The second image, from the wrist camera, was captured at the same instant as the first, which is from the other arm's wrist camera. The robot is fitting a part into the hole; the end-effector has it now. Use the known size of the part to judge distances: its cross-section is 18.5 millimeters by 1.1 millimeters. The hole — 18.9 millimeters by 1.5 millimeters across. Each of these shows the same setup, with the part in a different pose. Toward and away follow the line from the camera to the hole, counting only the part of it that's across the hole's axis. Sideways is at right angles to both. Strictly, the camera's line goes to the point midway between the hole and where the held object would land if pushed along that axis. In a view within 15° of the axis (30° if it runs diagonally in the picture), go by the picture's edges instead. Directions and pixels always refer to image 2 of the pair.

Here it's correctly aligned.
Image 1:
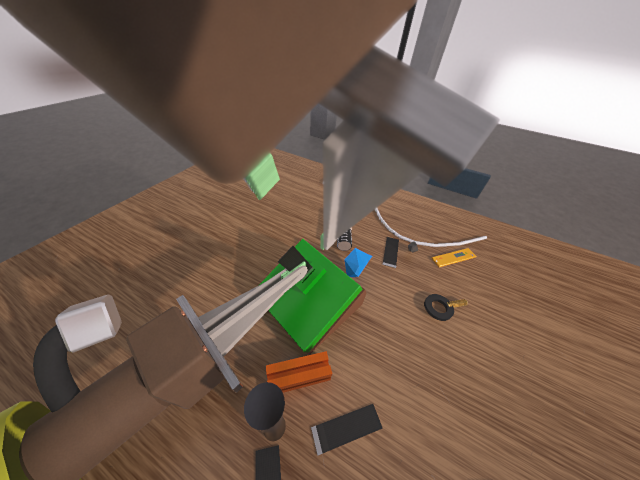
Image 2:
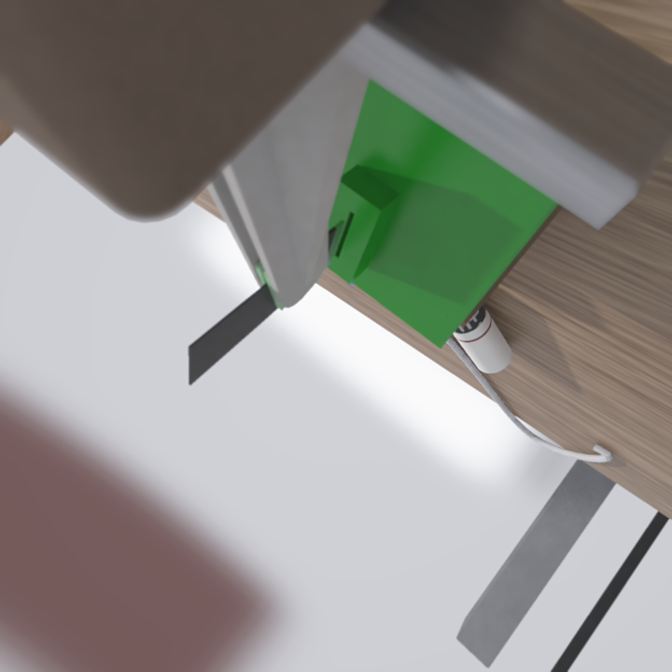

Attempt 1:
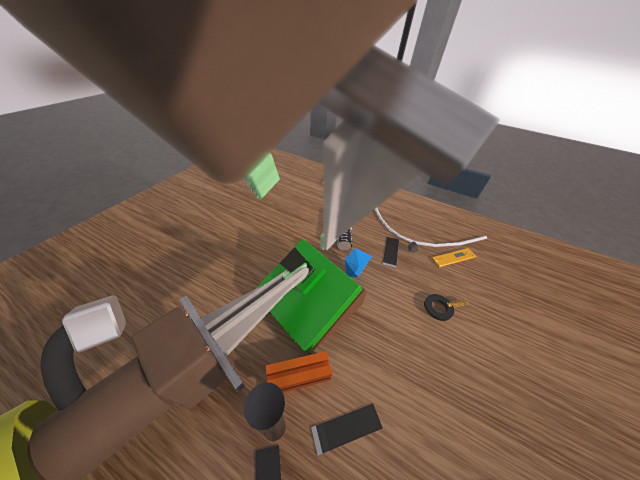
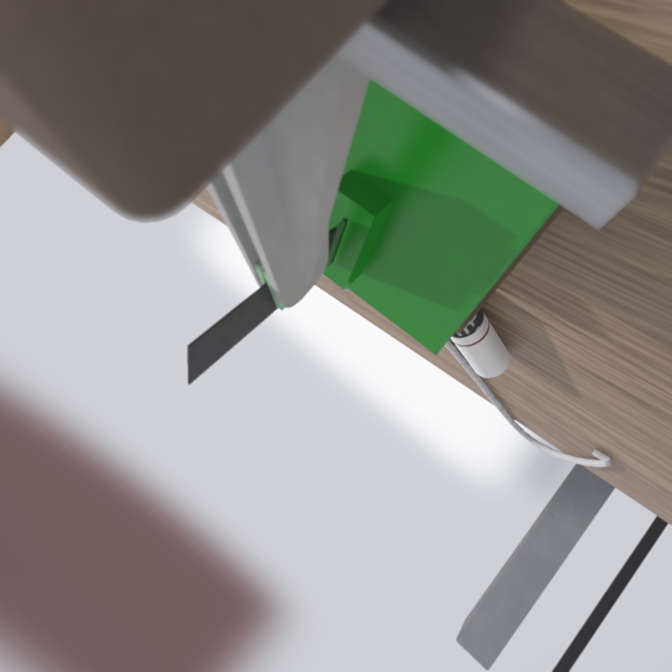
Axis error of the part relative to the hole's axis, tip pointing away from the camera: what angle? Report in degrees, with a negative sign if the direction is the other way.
0
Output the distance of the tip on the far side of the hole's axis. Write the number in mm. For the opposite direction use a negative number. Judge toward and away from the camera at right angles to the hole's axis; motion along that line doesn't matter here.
0
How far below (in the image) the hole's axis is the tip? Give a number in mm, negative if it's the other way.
0
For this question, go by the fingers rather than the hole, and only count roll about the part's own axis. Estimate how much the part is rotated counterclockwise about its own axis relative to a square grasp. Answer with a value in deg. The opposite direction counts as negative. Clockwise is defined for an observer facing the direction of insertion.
0
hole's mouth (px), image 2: [337, 241]
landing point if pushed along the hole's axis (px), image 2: [337, 242]
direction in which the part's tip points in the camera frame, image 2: [0.59, -0.59, 0.55]

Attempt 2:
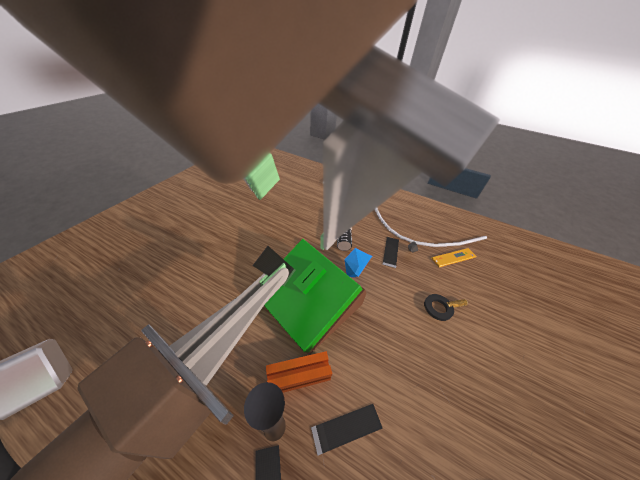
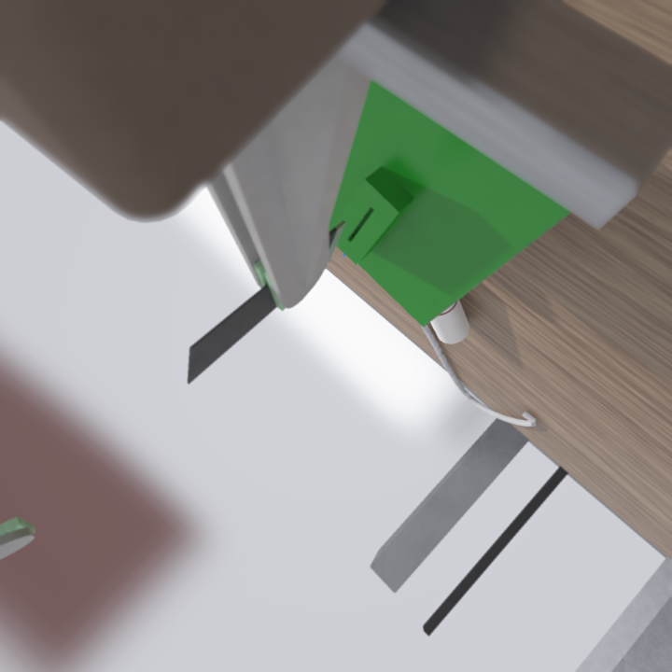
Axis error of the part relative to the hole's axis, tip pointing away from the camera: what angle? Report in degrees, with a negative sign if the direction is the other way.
0
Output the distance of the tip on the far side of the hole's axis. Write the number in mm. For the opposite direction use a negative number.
-14
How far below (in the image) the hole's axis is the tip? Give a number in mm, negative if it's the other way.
-1
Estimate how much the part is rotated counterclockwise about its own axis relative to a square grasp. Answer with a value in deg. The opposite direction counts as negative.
-3
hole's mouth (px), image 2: [360, 225]
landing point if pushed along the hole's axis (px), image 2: [381, 204]
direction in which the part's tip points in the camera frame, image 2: [0.58, -0.60, 0.55]

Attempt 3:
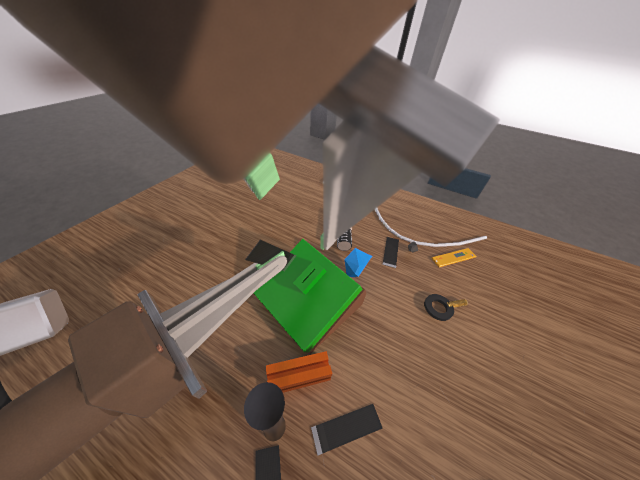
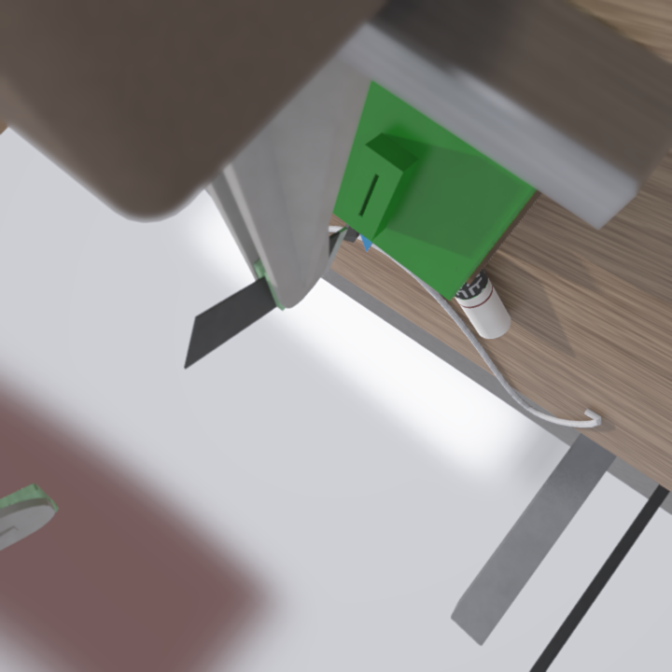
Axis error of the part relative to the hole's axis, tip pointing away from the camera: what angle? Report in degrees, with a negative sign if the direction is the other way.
9
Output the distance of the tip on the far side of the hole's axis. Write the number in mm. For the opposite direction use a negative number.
-6
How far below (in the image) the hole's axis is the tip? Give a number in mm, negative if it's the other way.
7
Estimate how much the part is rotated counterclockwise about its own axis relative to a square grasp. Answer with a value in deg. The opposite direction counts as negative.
0
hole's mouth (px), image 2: [368, 196]
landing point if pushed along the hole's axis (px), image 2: [390, 203]
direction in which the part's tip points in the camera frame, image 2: [0.56, -0.47, 0.69]

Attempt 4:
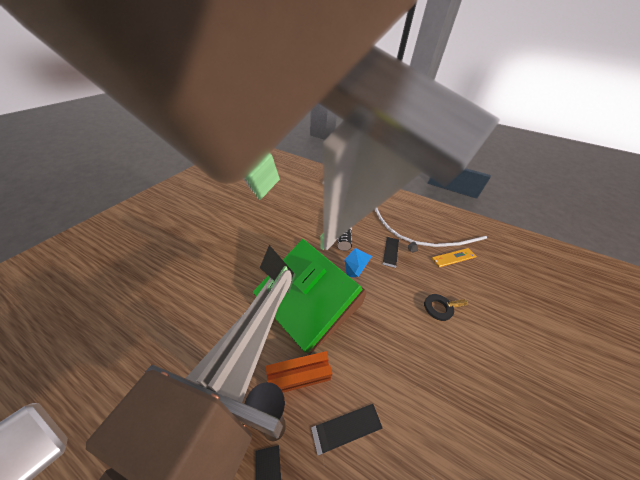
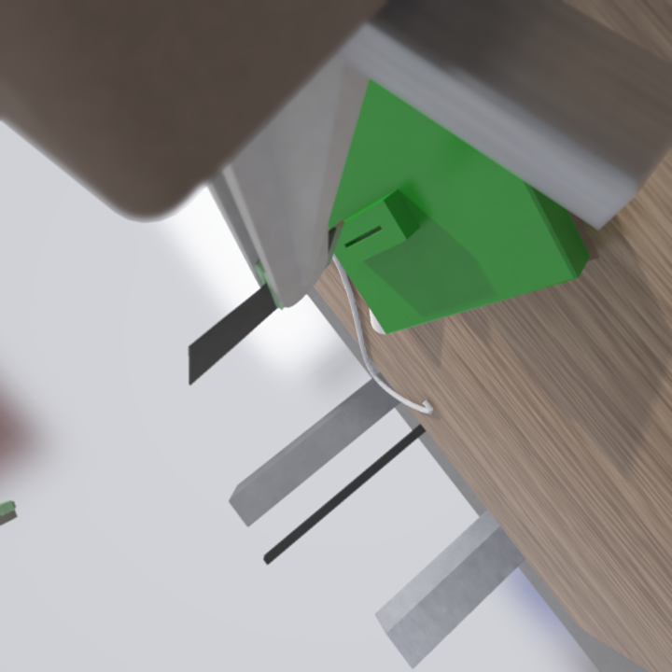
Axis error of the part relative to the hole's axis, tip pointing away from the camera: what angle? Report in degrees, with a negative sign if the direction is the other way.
-4
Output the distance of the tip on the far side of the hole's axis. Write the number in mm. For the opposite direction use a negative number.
-17
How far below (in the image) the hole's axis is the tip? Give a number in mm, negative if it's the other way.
-4
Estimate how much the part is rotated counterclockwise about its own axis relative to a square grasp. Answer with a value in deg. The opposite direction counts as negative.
0
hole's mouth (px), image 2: [362, 237]
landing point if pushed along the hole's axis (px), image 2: [384, 204]
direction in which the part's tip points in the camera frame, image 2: [0.58, -0.60, 0.55]

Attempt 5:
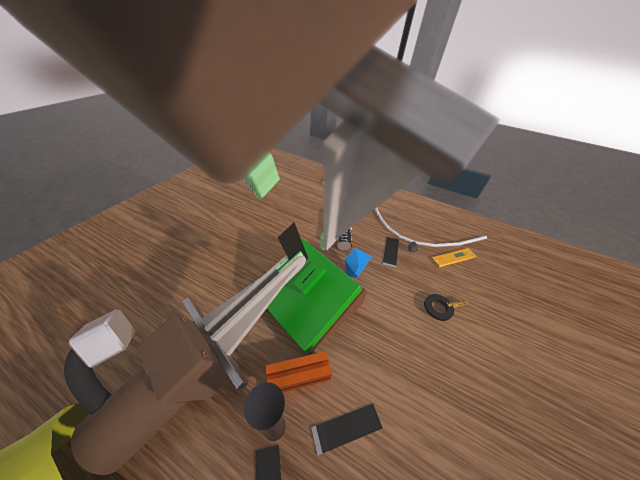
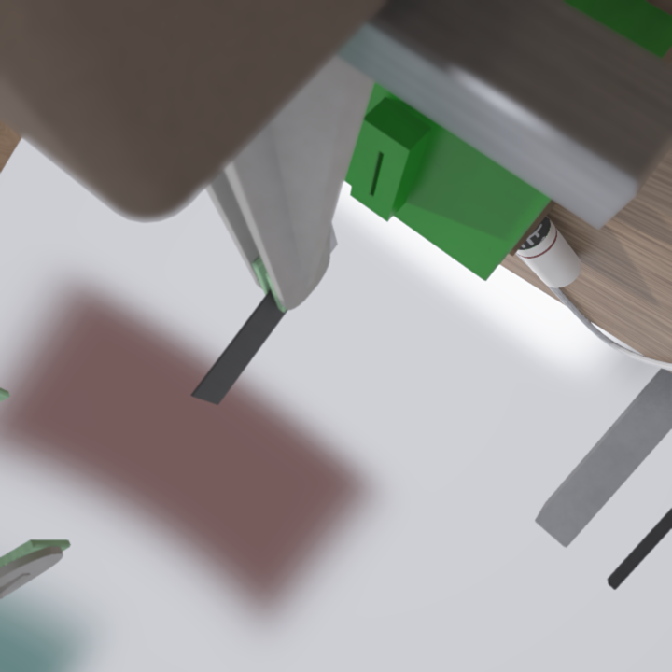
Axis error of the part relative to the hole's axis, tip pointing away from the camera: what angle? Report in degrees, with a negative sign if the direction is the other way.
-10
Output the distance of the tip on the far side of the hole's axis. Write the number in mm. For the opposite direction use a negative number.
2
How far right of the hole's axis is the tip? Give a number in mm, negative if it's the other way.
2
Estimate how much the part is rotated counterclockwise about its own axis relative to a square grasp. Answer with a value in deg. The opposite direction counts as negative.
5
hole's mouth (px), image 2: [376, 175]
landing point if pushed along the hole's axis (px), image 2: [377, 182]
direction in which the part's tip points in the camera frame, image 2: [0.58, -0.81, 0.14]
